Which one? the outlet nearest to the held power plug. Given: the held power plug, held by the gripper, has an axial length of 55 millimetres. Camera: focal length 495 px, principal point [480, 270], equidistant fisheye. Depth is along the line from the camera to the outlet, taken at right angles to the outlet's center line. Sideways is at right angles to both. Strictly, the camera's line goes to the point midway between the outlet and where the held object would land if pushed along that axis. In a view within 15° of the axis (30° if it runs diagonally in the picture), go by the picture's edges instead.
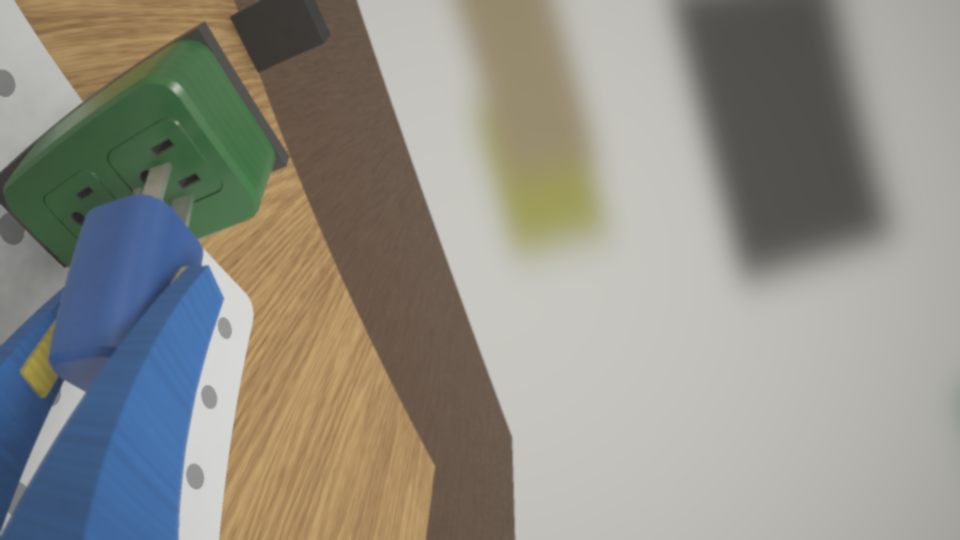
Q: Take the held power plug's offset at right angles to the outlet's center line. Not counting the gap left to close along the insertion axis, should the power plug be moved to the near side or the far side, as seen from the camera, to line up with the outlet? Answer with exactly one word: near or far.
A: near
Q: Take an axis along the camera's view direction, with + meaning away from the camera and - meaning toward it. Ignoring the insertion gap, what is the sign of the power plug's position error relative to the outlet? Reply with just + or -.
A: +
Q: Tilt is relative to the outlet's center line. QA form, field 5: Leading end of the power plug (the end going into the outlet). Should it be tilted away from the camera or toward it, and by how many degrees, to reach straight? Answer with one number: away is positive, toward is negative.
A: 2°
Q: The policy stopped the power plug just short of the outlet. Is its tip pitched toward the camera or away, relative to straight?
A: Its tip is pitched toward the camera.
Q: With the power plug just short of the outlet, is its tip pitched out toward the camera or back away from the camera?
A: Out toward the camera
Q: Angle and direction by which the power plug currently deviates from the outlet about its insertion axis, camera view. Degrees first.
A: 11° clockwise
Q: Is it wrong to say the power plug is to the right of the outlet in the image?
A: No
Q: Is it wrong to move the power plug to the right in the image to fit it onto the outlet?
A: Yes
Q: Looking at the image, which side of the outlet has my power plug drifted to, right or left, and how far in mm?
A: Right, 0.9 mm
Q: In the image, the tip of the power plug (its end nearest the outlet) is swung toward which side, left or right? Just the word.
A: left
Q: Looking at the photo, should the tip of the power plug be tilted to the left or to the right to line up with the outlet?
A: To the right.
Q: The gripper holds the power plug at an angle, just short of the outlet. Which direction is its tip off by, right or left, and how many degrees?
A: Left, 10 degrees
